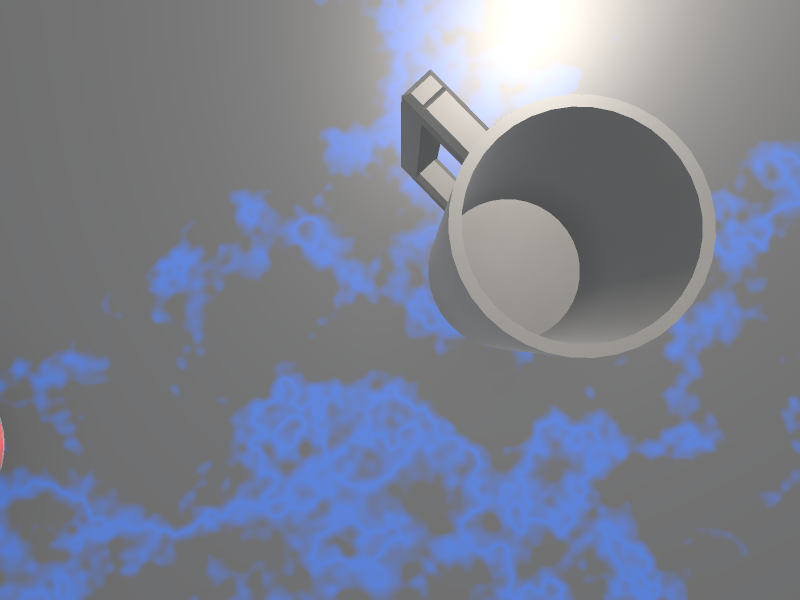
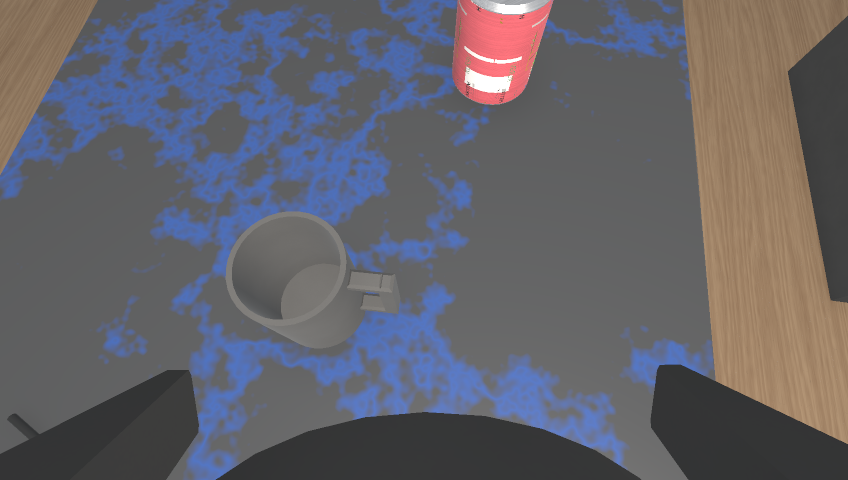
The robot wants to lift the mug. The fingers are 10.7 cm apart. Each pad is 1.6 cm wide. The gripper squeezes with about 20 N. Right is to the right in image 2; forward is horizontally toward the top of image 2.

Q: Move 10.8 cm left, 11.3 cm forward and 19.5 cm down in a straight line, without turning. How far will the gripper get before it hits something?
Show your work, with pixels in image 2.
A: Path of the gripper's tip: (424, 397) to (279, 242)
Height above the table: 23.6 cm to 4.1 cm
After 20.0 cm, a finger hits the mug at (371, 271).
Answer: About 20.0 cm
